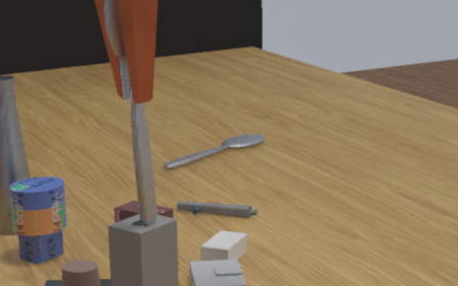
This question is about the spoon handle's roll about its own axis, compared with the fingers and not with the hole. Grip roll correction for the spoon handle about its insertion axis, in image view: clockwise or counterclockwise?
clockwise

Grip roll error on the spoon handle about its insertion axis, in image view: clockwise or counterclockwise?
counterclockwise

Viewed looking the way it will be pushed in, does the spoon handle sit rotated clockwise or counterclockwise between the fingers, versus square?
counterclockwise

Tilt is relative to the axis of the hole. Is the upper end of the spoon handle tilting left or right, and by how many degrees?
Left, 4 degrees

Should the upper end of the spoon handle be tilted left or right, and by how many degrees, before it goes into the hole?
Right, 4 degrees

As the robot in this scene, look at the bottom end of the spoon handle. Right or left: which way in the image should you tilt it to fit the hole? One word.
left

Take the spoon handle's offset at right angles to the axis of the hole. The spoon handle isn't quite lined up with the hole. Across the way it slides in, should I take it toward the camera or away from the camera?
away

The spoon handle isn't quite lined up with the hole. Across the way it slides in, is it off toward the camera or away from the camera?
toward

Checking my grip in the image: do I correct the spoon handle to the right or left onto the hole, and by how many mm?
Left, 3.1 mm

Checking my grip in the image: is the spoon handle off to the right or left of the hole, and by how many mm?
Right, 3.1 mm

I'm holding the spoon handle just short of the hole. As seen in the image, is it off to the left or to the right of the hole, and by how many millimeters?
To the right, 3.1 mm
